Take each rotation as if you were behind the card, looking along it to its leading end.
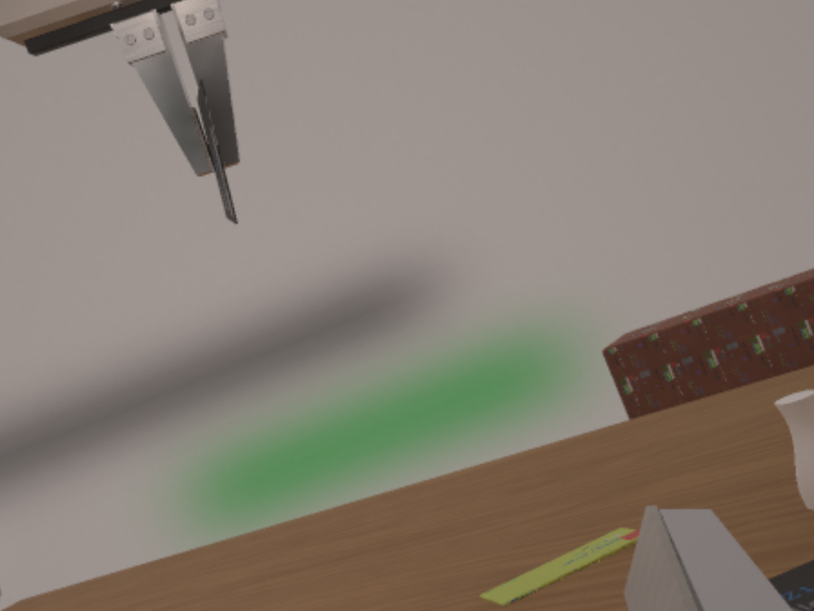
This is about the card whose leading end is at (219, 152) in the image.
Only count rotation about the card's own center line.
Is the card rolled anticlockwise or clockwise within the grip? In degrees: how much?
4.7 degrees anticlockwise

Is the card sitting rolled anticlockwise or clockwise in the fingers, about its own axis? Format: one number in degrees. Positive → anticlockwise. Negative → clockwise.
4.7
